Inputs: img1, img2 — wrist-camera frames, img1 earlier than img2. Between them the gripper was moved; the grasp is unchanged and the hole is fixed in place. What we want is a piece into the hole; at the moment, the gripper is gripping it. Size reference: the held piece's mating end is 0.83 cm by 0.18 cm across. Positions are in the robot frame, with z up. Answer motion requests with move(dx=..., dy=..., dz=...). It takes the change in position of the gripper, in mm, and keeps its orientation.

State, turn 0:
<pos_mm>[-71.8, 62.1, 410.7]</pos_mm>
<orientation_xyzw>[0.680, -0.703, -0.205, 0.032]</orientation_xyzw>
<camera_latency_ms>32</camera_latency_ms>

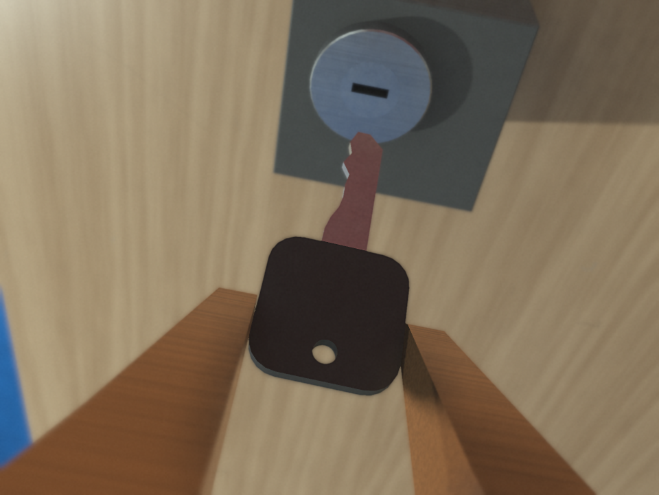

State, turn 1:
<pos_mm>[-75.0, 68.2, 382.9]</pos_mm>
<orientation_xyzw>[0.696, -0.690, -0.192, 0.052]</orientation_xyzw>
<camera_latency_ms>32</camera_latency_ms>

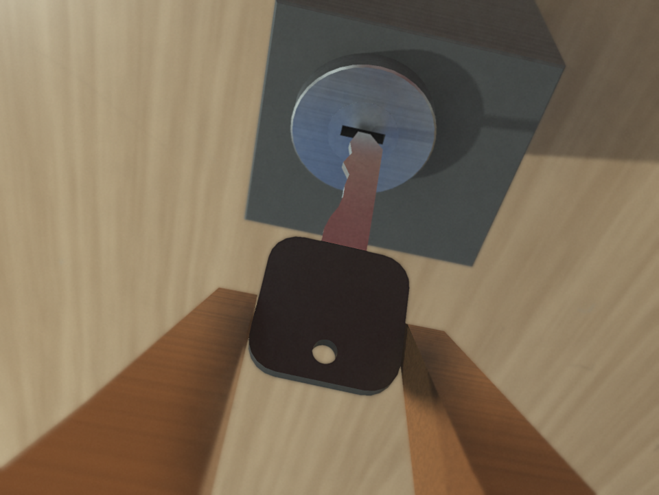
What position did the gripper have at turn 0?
[-71.8, 62.1, 410.7]
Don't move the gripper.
move(dx=0.0, dy=0.0, dz=0.0)
